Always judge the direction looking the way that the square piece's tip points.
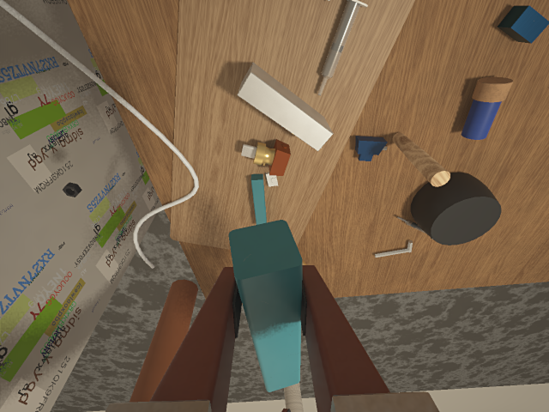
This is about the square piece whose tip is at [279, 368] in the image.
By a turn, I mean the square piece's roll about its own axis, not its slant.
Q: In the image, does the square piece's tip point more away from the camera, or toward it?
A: Away

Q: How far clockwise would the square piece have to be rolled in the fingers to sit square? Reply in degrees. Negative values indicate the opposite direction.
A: +12

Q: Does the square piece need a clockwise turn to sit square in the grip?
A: Yes
